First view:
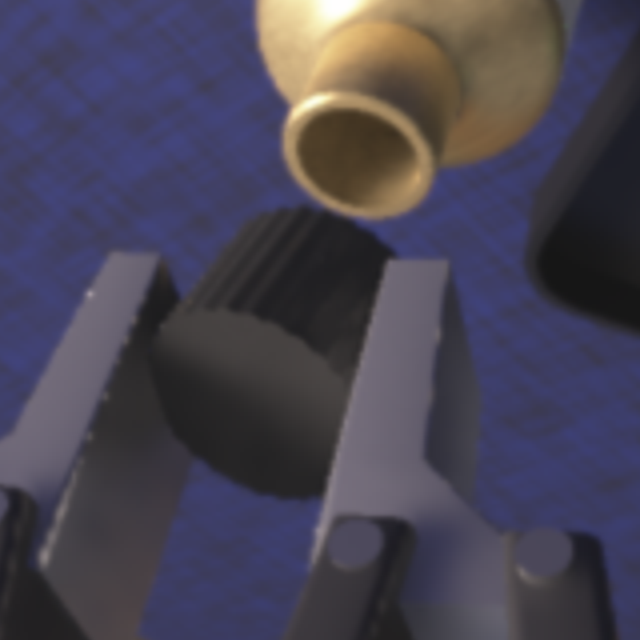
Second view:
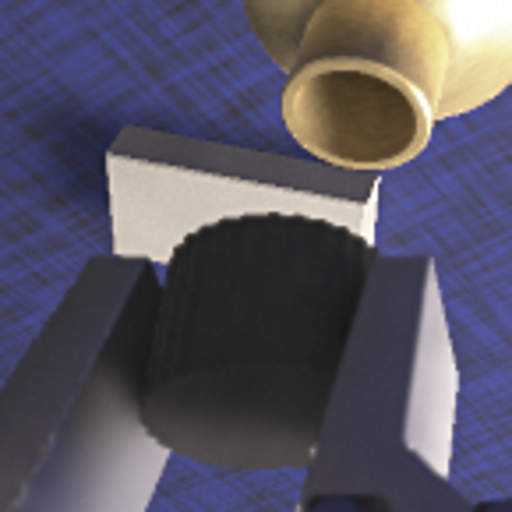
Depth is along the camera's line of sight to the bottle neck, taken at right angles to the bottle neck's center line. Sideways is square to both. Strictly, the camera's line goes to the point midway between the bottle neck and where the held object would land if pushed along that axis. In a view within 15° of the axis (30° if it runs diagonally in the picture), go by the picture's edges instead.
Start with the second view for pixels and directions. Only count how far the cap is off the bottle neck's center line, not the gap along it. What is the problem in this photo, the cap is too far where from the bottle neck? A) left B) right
A
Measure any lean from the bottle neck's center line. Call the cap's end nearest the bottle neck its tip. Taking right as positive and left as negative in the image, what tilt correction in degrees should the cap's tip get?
9°
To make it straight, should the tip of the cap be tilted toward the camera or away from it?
The tip should be tilted 6° away from the camera.
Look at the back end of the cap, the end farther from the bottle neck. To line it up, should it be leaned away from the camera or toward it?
Toward it
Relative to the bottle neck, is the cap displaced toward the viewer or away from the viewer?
Away from the viewer
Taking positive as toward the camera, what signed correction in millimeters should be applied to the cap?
+3.0 mm
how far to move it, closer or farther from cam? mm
closer, 3.0 mm
